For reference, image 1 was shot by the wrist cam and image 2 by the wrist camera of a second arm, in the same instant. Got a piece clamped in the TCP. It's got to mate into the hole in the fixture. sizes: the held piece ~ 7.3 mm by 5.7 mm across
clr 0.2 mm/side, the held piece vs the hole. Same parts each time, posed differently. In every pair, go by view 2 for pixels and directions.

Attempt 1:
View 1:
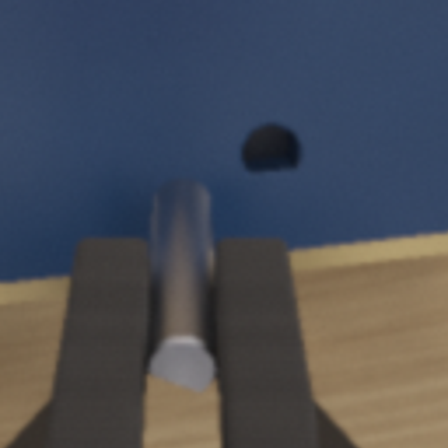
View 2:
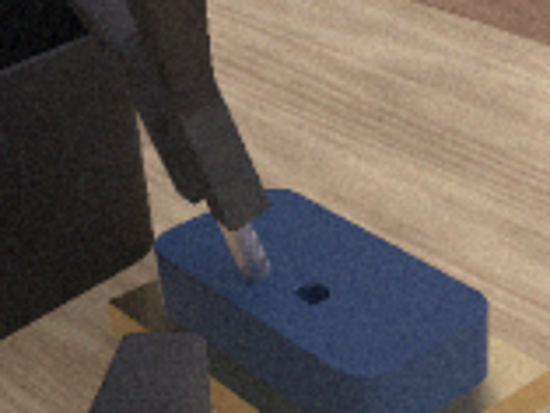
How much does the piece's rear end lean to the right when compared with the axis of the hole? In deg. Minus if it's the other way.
-16

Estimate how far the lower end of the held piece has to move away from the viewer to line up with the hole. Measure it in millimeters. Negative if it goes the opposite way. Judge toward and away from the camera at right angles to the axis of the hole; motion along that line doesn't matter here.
-7

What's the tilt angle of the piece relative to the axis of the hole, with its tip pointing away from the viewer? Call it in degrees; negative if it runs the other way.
+6

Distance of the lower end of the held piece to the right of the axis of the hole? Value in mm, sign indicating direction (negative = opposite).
-11

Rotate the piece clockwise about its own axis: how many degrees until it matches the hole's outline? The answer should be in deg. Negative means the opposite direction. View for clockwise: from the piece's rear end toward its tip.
-29

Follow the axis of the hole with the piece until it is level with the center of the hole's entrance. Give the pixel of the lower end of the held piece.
(255, 279)

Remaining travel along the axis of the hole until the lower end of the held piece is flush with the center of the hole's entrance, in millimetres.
1 mm

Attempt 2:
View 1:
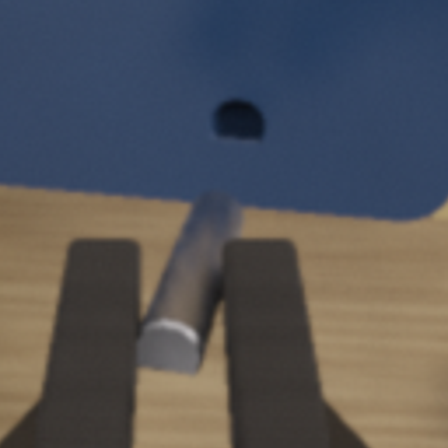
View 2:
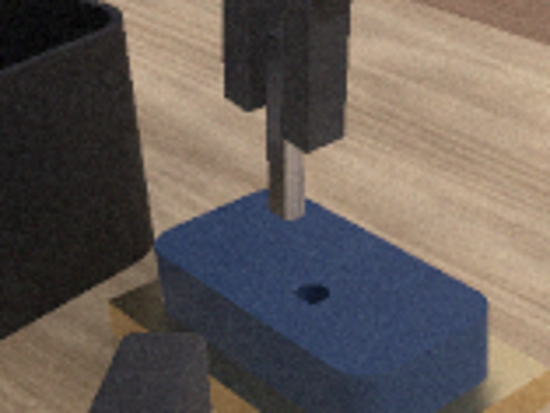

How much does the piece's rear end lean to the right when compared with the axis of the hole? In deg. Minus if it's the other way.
+4

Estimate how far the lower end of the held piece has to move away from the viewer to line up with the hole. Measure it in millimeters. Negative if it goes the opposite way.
+2

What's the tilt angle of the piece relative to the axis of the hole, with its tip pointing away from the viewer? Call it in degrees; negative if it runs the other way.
-3

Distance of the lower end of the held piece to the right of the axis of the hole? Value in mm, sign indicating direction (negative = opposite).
-3

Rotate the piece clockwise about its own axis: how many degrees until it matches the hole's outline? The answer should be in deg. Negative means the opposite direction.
-2

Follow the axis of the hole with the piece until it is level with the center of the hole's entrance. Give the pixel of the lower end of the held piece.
(293, 301)

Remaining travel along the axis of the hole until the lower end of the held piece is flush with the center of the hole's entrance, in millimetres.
20 mm

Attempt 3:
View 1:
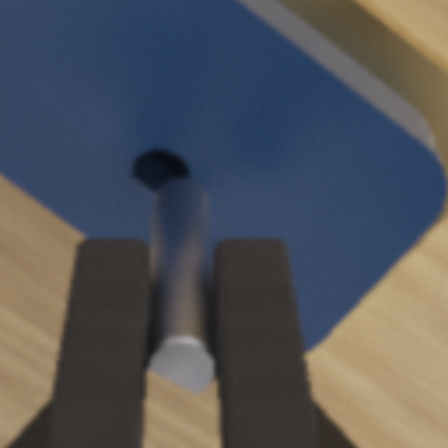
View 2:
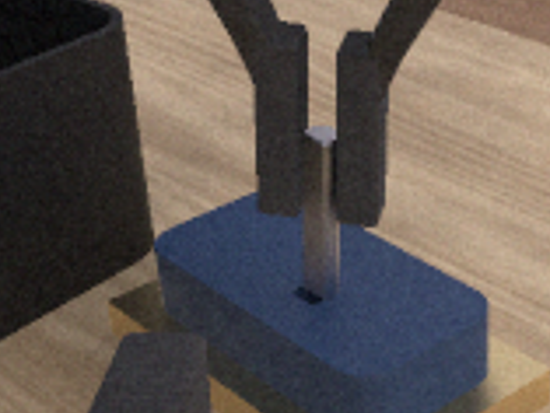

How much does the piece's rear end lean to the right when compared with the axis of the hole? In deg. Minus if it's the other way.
+3

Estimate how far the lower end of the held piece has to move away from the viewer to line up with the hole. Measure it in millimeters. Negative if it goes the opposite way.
+3

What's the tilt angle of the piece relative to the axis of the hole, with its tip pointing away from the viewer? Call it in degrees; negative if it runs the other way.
+5

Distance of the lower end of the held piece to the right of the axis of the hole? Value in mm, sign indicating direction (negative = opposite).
+2

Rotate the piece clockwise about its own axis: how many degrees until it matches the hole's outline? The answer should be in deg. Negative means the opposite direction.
+6

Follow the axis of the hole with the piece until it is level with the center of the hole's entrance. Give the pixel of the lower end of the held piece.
(322, 300)

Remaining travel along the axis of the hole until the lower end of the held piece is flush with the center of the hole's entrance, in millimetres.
3 mm

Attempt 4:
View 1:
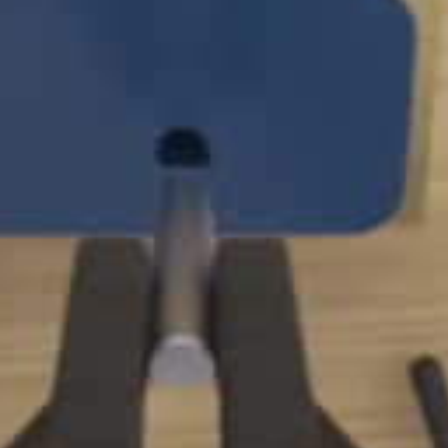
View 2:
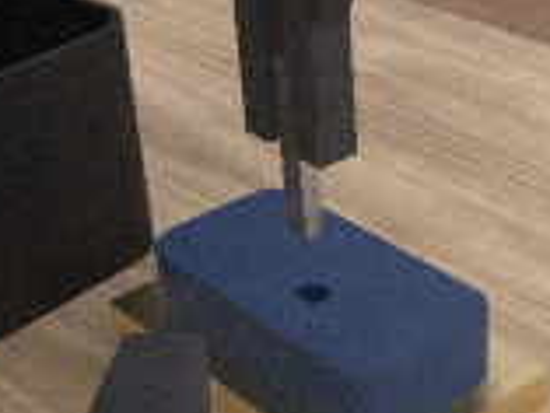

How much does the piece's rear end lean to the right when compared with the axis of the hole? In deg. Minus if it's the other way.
0

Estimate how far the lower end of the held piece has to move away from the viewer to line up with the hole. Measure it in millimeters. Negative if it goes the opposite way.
0

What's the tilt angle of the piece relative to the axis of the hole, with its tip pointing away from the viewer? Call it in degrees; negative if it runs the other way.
0

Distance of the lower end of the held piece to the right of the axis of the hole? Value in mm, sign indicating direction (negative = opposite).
0

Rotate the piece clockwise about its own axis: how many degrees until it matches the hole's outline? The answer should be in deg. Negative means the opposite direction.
0

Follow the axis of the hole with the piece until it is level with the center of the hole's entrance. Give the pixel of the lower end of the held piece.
(309, 293)

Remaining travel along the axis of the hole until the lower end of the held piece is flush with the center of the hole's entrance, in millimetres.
15 mm

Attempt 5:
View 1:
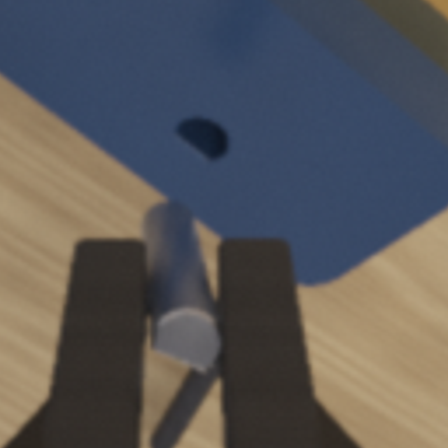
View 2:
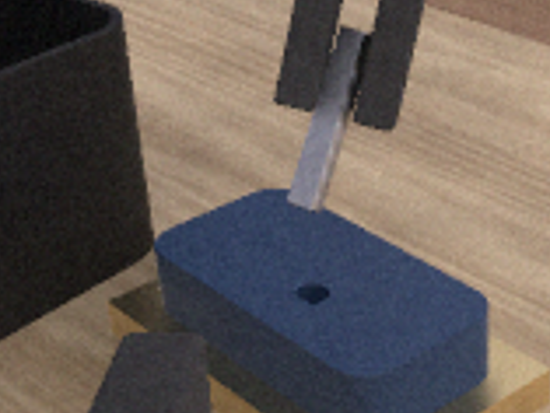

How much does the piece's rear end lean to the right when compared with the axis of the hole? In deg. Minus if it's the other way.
+21

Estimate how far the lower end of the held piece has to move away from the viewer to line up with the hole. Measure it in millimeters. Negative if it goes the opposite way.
-1

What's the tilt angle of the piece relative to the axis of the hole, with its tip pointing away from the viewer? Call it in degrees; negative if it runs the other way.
-23

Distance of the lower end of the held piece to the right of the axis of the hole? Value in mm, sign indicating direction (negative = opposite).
0

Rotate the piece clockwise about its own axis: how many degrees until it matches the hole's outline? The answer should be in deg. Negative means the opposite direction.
+14

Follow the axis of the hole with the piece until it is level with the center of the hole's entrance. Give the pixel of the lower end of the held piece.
(310, 289)

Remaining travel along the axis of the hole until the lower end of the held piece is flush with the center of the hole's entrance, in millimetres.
19 mm
